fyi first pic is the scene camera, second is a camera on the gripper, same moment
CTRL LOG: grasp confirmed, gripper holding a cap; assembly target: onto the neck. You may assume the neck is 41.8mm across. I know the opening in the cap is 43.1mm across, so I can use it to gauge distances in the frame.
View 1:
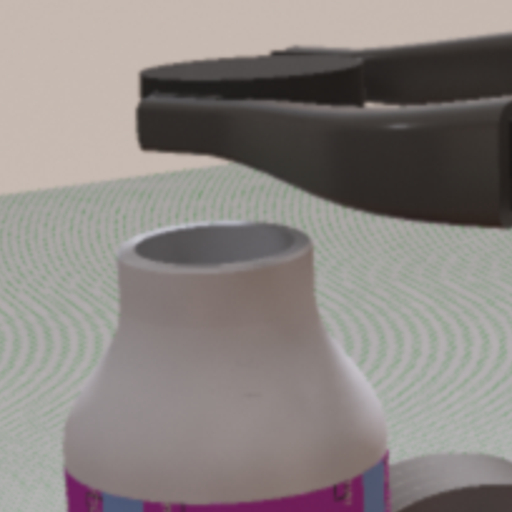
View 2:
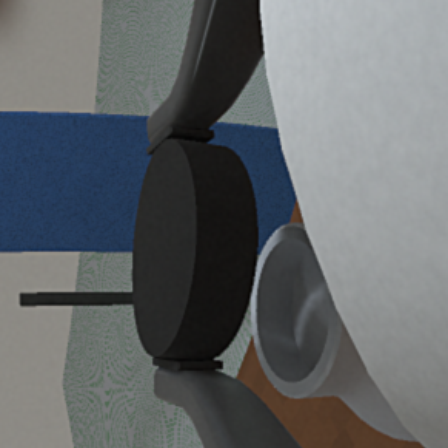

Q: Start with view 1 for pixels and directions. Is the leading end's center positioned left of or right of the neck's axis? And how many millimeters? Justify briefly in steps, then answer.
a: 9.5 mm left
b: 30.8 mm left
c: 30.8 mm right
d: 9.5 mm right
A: Leading end at [253, 128], neck at [214, 244]
Gap along the axis ≈ 22.2 mm
Pushed straight on, it lands at [258, 231]
Its miss has a component of 44.5 px right
Scale that way ≈ 4.7 px/mm
Offset = 44.5 / 4.7 = 9.5 mm
So: d
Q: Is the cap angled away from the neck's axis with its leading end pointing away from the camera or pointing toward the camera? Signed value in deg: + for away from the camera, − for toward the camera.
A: -5
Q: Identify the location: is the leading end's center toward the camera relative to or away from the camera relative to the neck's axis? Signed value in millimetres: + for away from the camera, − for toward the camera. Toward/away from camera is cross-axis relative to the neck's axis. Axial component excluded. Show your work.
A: View 1: leading end at [253, 128], neck at [214, 244]
View 2: leading end at [212, 252], neck at [289, 310]
Let g be the gap along the axis, d the offset away from view 1's camera, and s the offset to the right in view 1
s ≈ 9.5 mm
In view 1 it looks 23.8 mm out along the axis: 0.97 g + 0.24 d = 23.8
In view 2 it looks -12.9 mm across the axis (down is positive): -0.85 d - 0.53 s = -12.9
Solving: g = 22.2 mm, d = 9.3 mm
So: +9.3
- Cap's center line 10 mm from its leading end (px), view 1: [251, 80]
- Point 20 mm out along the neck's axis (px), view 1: [209, 150]
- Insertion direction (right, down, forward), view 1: [0.06, 0.93, 0.37]
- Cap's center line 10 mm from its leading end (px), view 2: [170, 248]
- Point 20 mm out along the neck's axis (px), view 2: [216, 311]
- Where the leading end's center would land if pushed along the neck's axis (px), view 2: [294, 255]
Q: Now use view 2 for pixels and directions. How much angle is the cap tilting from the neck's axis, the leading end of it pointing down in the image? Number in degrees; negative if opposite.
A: +4
